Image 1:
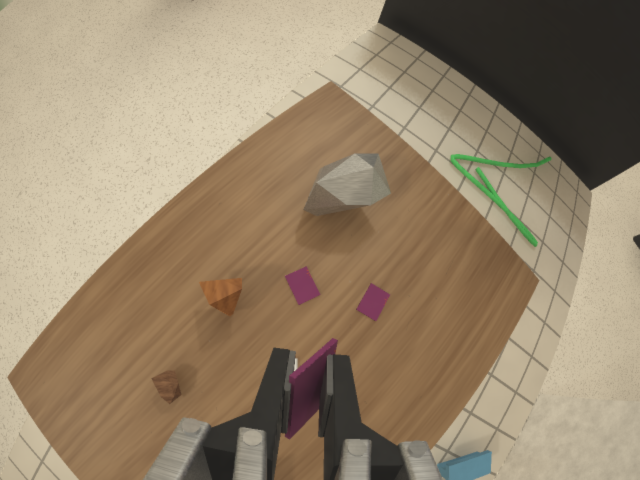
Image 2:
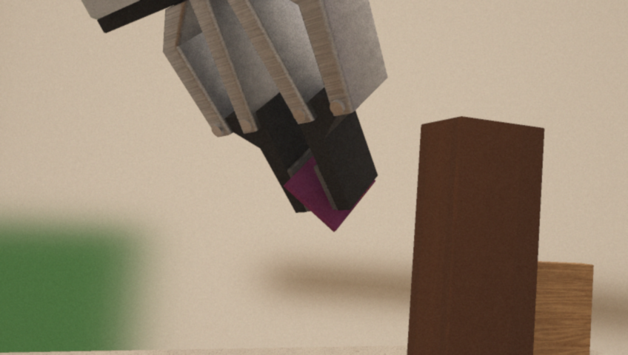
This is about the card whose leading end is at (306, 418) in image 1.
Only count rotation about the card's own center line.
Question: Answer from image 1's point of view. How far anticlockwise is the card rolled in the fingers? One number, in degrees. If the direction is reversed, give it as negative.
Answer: -32
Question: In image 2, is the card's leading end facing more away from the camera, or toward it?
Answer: toward
